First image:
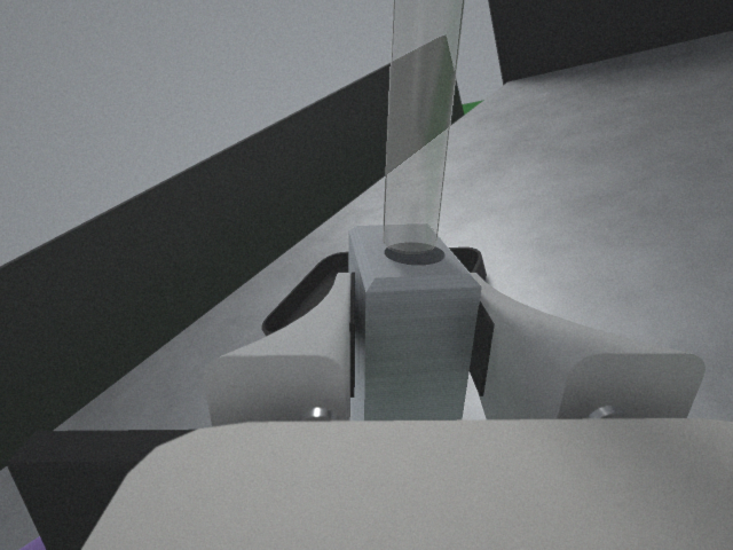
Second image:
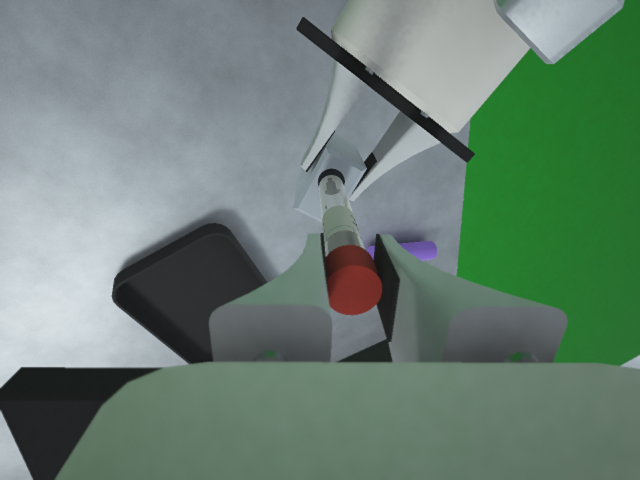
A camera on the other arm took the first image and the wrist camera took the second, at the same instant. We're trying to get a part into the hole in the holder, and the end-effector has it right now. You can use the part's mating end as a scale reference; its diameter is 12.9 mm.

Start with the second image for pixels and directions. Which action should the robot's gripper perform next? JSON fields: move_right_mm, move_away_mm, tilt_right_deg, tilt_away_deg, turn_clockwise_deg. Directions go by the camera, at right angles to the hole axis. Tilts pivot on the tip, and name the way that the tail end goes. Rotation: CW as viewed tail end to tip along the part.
{"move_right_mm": 0.4, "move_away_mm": -2.1, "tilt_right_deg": -1, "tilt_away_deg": 2, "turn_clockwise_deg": 0}
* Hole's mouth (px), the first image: (414, 253)
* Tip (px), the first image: (409, 244)
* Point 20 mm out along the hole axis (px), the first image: (420, 166)
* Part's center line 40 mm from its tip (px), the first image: (424, 51)
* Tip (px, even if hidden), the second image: (331, 186)
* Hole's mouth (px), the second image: (331, 181)
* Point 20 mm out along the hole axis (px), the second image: (333, 194)
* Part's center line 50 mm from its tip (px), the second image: (338, 220)
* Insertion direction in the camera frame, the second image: [-0.01, -0.45, 0.89]
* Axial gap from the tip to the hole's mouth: 1.5 mm
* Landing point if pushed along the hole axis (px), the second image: (331, 185)
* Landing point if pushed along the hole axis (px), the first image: (408, 250)
